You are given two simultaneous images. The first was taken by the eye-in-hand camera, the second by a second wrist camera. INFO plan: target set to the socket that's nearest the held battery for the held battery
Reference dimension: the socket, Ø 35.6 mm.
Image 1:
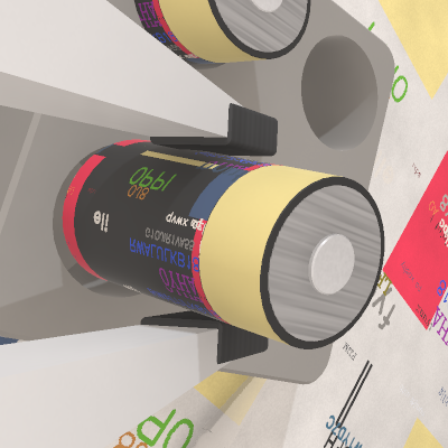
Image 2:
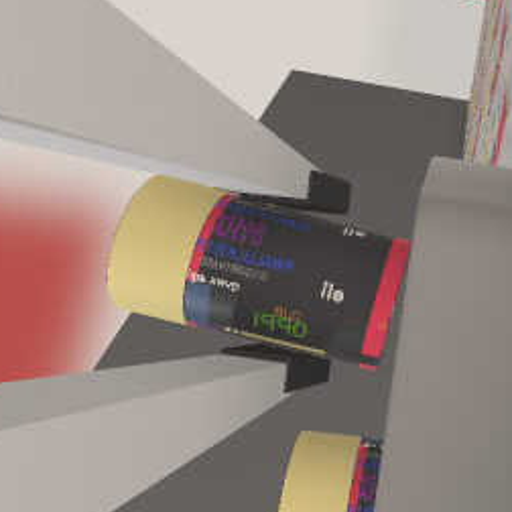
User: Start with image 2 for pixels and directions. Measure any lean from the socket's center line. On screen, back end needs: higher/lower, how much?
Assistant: Lower, 7°
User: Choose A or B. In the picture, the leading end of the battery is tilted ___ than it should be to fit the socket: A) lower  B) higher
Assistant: A
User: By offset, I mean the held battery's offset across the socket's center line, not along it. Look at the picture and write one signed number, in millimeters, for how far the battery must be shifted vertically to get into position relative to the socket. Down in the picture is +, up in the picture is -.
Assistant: -2 mm
